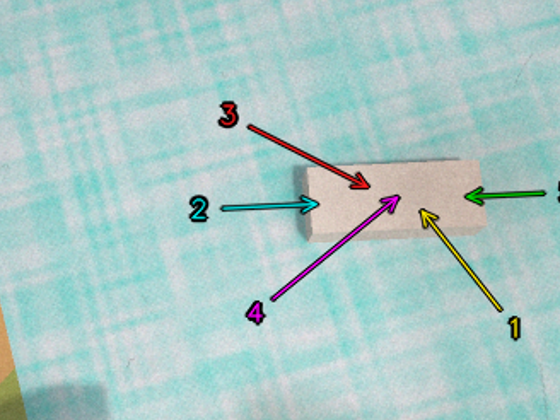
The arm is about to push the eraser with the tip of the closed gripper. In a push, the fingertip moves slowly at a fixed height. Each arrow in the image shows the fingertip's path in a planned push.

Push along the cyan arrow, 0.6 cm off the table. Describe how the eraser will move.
It slides along with almost no turn.

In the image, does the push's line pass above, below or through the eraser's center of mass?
Through it

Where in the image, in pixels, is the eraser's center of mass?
(391, 201)
